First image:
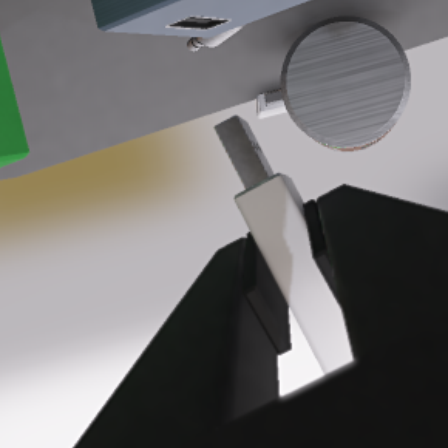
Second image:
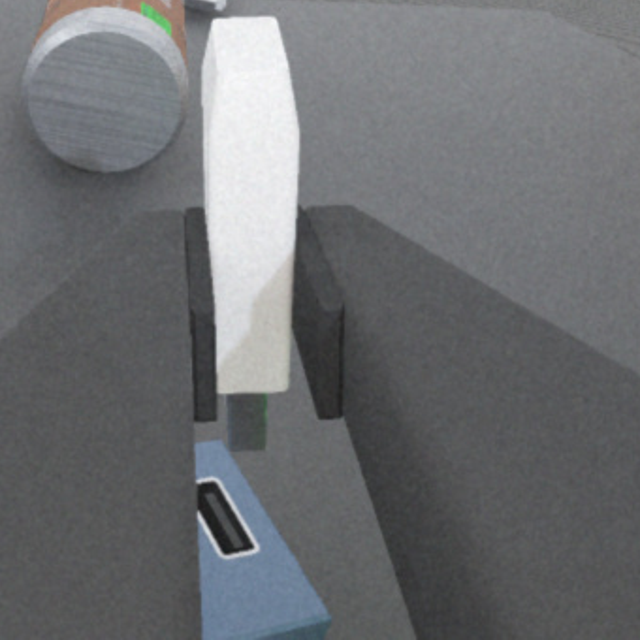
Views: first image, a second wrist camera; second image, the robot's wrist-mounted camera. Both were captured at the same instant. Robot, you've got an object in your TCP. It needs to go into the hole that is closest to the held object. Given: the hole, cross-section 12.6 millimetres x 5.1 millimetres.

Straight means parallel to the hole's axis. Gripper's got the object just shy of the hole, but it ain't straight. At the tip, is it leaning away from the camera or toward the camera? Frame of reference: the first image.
Away
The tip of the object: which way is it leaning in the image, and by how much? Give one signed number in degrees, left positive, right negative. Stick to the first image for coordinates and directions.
13°
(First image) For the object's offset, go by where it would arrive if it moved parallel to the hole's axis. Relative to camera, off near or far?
Near
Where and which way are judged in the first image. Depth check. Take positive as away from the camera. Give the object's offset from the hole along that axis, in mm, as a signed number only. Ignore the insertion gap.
-0.6
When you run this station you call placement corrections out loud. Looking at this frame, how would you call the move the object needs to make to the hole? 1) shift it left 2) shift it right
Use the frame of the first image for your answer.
1
